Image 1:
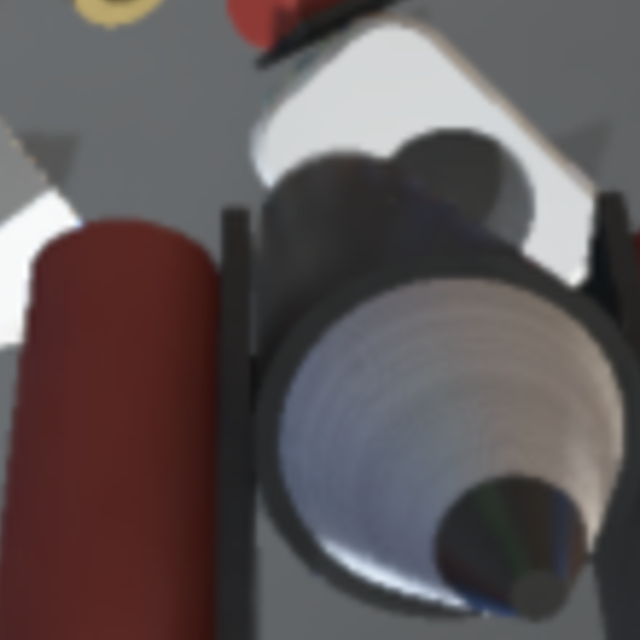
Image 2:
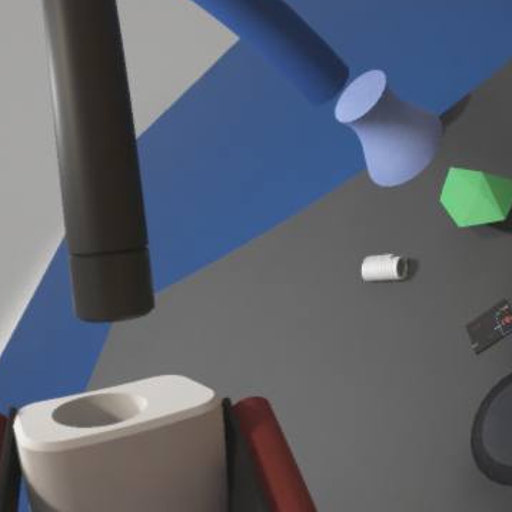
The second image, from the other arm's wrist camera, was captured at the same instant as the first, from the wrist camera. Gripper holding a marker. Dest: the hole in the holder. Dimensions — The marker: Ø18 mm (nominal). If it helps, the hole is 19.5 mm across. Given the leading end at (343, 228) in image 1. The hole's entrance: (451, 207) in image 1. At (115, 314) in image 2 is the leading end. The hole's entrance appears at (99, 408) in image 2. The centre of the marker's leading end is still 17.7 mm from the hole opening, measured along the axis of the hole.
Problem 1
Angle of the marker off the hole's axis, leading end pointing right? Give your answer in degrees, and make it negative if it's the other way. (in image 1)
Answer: -1
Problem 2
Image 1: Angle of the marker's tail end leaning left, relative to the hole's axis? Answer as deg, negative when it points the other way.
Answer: -1
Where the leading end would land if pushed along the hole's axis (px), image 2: (125, 387)
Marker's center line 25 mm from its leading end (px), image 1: (354, 250)
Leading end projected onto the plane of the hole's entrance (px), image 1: (339, 209)
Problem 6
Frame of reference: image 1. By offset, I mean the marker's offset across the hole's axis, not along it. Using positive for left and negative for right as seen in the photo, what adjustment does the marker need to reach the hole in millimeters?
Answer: -12.9 mm
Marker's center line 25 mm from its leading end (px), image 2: (103, 203)
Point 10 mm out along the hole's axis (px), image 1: (459, 217)
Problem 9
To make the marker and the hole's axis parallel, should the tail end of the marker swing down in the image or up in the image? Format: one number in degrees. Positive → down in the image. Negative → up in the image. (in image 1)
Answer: 3
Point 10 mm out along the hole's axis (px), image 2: (92, 363)
